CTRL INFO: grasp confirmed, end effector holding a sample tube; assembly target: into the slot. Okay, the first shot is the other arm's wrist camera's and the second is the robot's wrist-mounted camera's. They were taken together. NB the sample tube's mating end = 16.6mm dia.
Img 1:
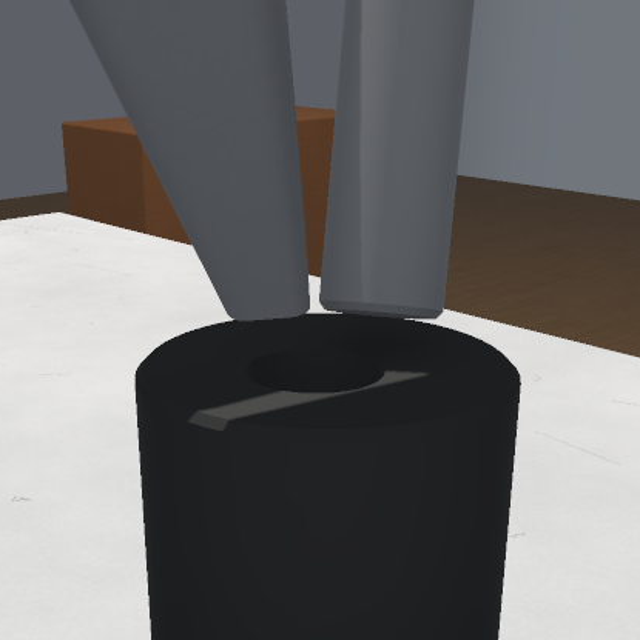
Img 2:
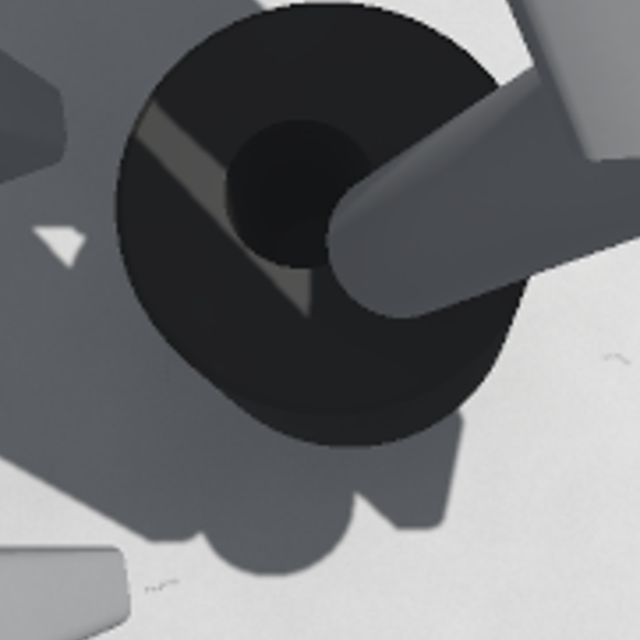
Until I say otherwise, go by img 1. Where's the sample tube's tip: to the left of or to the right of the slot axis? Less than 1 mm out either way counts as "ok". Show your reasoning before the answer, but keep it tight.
Bottom at (380, 314), slot at (314, 369)
Gap along the axis ≈ 4.5 mm
Pushed straight in, it lands at (379, 346)
Its miss has a component of 63.6 px to the right
Scale that way ≈ 7.67 px/mm
Offset = 63.6 / 7.67 = 8.3 mm
Answer: Right

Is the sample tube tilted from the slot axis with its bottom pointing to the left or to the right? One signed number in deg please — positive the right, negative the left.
-4

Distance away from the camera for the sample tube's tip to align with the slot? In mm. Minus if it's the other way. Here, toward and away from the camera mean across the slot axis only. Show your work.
Img 1: bottom at (380, 314), slot at (314, 369)
Img 2: bottom at (396, 246), slot at (301, 193)
Let g be the gap along the axis, d the offset away from img 1's camera, and s the offset to the right in img 1
s ≈ 8.3 mm
In img 1 it looks 7.4 mm out along the axis: 0.95 g + 0.32 d - 0.01 s = 7.4
In img 2 it looks 8.4 mm across the axis (right is positive): 0.98 d - 0.19 s = 8.4
Solving: g = 4.4 mm, d = 10.2 mm
Answer: -10.2

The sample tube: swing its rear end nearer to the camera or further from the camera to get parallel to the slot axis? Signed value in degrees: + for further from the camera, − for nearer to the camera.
-18
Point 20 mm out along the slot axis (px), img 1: (316, 209)
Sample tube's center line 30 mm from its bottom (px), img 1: (401, 83)
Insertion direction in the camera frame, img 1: [0.00, 0.92, 0.40]
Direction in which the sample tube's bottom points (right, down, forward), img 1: [-0.09, 0.99, 0.10]
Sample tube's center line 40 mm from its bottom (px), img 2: (527, 180)
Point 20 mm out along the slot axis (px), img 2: (287, 149)
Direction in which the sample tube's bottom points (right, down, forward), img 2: [-0.41, 0.08, 0.91]
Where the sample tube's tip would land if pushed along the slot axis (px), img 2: (397, 253)

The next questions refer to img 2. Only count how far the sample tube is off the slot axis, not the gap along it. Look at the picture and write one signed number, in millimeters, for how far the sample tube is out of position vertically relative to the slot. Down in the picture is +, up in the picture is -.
+6.9 mm

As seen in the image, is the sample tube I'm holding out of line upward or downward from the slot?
downward
